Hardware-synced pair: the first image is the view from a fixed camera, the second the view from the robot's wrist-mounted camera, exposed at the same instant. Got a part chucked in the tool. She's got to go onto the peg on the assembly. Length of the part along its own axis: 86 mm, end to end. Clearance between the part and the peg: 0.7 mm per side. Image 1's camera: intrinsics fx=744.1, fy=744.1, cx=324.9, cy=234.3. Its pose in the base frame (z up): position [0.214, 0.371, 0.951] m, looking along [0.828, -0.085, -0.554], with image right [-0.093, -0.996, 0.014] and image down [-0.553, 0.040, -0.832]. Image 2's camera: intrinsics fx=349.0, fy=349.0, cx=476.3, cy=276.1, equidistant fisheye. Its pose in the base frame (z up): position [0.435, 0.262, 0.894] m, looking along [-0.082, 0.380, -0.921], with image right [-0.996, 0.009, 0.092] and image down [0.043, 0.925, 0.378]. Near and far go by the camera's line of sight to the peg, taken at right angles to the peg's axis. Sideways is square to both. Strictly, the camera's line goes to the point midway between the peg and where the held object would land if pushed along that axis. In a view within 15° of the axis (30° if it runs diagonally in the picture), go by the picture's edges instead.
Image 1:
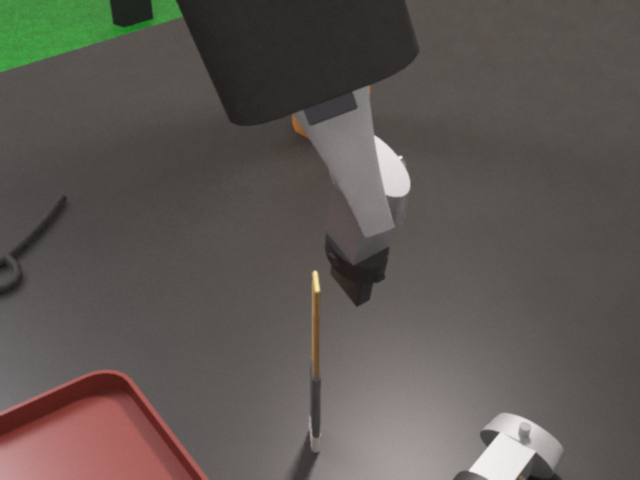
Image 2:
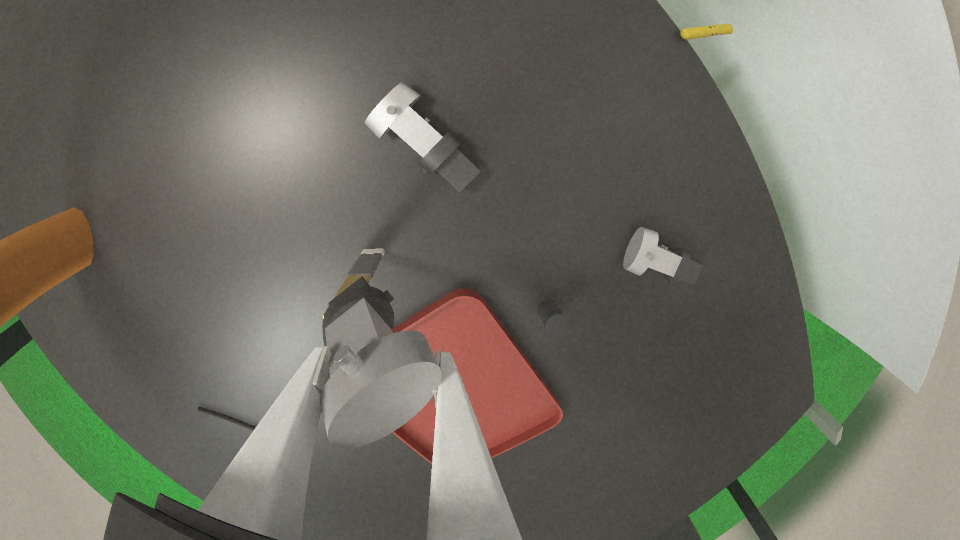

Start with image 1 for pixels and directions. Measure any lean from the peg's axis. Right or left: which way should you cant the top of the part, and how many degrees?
Left, 4 degrees
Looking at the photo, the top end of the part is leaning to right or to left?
right
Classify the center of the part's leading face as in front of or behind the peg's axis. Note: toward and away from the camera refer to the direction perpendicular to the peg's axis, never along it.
in front
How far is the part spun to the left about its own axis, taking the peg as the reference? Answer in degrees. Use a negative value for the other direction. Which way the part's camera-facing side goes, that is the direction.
-30
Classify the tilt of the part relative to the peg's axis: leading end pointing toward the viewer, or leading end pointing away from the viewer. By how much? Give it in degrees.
away, 19°
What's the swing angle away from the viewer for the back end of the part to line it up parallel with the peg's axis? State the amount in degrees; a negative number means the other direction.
19
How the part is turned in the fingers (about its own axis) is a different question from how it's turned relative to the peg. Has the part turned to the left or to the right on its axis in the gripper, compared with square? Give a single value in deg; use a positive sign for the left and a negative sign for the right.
-31
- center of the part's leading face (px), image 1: [349, 286]
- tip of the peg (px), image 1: [316, 280]
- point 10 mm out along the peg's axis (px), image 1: [316, 263]
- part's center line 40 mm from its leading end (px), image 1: [358, 234]
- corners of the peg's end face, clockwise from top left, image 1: [313, 271], [316, 271], [318, 290], [315, 290]
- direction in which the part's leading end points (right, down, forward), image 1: [-0.07, 0.60, 0.80]
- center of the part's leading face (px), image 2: [349, 295]
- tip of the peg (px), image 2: [336, 317]
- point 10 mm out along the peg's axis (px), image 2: [331, 327]
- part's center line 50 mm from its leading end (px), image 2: [363, 345]
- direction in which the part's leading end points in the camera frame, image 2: [-0.42, -0.32, 0.85]
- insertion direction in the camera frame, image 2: [-0.09, -0.38, 0.92]
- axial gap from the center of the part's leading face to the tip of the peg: 3.9 mm
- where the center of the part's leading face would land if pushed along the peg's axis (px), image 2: [351, 291]
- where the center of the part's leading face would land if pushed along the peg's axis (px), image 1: [349, 293]
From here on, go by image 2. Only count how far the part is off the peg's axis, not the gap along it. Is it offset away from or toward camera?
Toward
